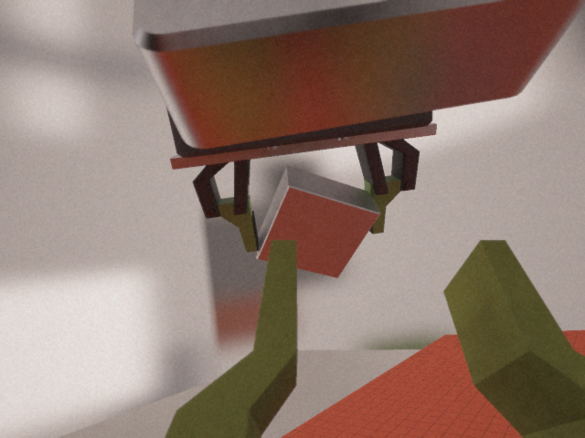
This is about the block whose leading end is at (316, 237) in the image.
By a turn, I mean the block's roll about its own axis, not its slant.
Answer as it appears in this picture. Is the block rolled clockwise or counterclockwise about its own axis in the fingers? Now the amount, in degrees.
clockwise, 26°
